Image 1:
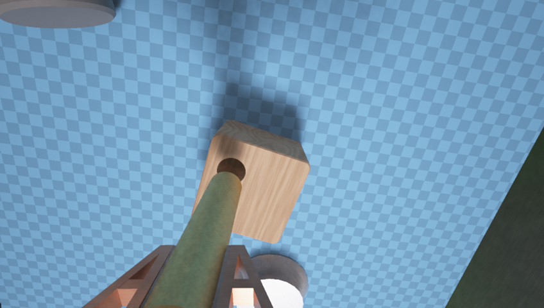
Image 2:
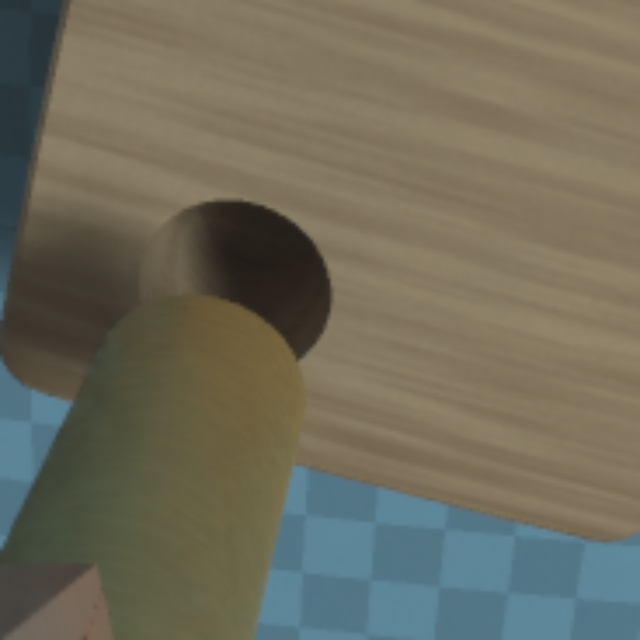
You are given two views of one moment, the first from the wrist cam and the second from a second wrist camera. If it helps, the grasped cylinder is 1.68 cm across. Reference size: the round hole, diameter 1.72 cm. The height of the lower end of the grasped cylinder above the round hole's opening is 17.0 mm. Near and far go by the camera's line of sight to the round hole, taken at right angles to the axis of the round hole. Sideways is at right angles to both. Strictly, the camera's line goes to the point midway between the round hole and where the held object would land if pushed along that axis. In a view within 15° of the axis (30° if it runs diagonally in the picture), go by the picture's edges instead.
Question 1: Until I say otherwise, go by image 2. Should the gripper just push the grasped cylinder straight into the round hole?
Yes. It's lined up and straight, so push it straight in.
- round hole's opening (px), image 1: (231, 171)
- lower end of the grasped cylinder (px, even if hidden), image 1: (226, 184)
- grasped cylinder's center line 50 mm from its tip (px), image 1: (200, 253)
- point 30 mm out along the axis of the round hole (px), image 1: (221, 196)
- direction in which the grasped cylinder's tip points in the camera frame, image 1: [-0.01, -0.34, 0.94]
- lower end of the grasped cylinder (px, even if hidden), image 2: (203, 381)
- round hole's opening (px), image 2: (234, 291)
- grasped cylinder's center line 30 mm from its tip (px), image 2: (125, 600)
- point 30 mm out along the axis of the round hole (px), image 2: (170, 464)
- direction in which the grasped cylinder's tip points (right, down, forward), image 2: [-0.01, -0.34, 0.94]
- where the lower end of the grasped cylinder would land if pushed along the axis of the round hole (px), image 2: (236, 291)
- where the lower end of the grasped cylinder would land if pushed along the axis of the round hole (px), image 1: (231, 171)
